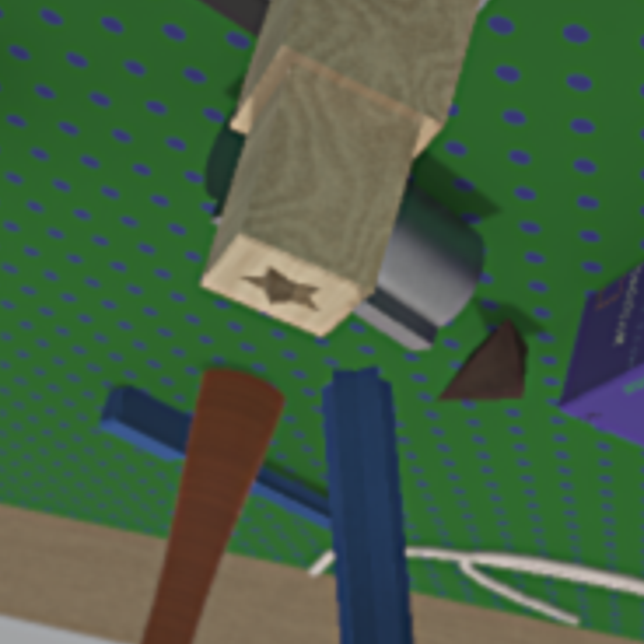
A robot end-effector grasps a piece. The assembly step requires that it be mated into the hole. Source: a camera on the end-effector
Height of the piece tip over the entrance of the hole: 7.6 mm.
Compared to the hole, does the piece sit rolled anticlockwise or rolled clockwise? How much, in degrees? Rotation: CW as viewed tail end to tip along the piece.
23° anticlockwise

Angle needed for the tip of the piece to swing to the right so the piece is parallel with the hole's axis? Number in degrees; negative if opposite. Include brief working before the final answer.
Tip at (355, 377)
30 mm back along its center line: (376, 626)
If it were straight, that would be at (285, 620)
The difference has a component of 87.4 px to the right
At about 8.95 px/mm, that's 87.4 / 8.95 = 9.8 mm
Its tail end leans asin(9.8 / 30) = 19° that way, so its tip points to the left
Answer: 19

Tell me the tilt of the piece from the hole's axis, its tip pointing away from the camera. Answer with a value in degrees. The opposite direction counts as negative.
5

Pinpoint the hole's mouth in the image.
(283, 290)

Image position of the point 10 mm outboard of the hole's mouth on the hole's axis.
(260, 368)

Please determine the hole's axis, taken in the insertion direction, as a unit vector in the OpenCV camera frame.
[0.26, -0.95, 0.19]

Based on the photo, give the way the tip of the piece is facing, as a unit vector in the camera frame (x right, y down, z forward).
[-0.08, -0.97, 0.23]

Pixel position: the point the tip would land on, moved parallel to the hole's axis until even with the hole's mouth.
(372, 318)

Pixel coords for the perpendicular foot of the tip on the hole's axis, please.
(265, 349)
